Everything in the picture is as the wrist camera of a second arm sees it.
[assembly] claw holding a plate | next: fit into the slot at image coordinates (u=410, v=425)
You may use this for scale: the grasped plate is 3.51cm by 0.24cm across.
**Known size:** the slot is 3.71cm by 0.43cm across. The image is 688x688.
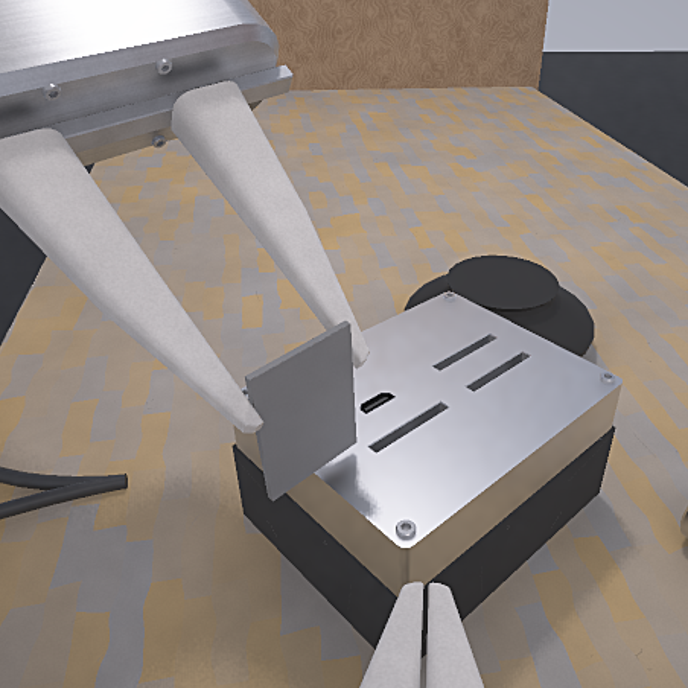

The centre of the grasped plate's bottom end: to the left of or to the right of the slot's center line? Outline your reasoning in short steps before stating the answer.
Bottom at (314, 469), slot at (410, 425)
Gap along the axis ≈ 2.8 mm
Pushed straight in, it lands at (314, 475)
Its miss has a component of 95.9 px to the left
Scale that way ≈ 2.84 px/mm
Offset = 95.9 / 2.84 = 33.8 mm
=> Left
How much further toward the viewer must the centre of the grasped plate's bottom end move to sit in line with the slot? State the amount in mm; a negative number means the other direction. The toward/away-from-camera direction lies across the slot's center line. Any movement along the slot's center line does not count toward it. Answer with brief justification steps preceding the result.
Bottom at (314, 469), slot at (410, 425)
Gap along the axis ≈ 2.8 mm
Pushed straight in, it lands at (314, 475)
Its miss has a component of 45.5 px toward the viewer
Scale that way ≈ 1.95 px/mm
Offset = 45.5 / 1.95 = 23.3 mm
=> -23.3
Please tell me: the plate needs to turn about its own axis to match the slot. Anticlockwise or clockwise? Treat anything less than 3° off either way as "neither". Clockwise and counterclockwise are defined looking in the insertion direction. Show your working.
Across its bottom, its midline runs from (270, 499) to (354, 441)
Matched to the slot, that would run from (270, 499) to (355, 441)
So it's rolled about 1° anticlockwise
=> neither
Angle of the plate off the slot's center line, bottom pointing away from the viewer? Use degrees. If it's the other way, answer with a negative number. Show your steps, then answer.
If it were straight, the plate would be seen about 46° from end-on
It's seen about 39° from end-on
Its rear end leans 46 - 39 = 7° toward the viewer, so its bottom points away from the viewer
=> 7
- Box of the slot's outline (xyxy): [368, 401, 448, 452]
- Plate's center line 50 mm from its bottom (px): (301, 358)
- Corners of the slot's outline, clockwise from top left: (368, 446), (440, 401), (448, 406), (376, 452)
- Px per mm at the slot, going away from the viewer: 1.8
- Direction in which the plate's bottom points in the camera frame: [-0.04, 0.76, 0.64]
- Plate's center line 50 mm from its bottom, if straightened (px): (304, 345)
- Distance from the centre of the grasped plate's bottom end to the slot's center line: 41.1 mm
